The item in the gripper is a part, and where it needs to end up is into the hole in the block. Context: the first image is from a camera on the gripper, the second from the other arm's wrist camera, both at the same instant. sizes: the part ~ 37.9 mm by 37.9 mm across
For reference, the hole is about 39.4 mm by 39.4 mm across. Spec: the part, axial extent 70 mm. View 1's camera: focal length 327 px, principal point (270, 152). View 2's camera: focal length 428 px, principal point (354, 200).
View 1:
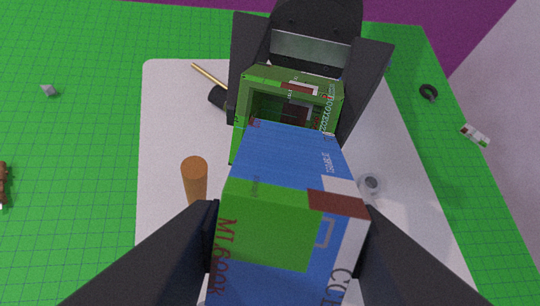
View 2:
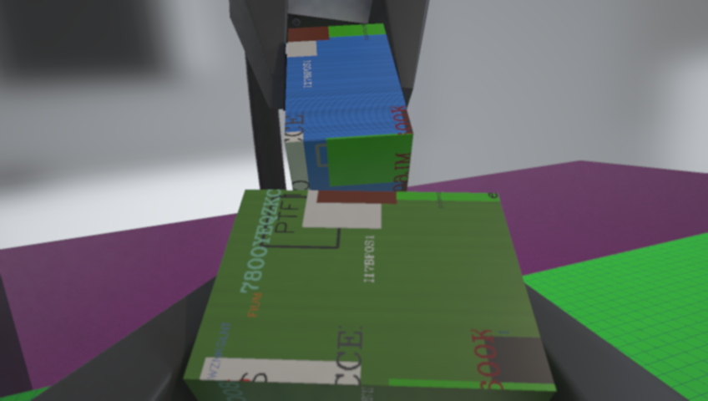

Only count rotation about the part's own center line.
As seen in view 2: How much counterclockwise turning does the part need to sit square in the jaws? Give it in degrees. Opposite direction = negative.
-11
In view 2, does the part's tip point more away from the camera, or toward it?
Toward
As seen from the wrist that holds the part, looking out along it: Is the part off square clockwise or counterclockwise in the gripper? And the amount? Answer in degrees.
11° clockwise
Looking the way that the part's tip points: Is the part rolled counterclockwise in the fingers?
No
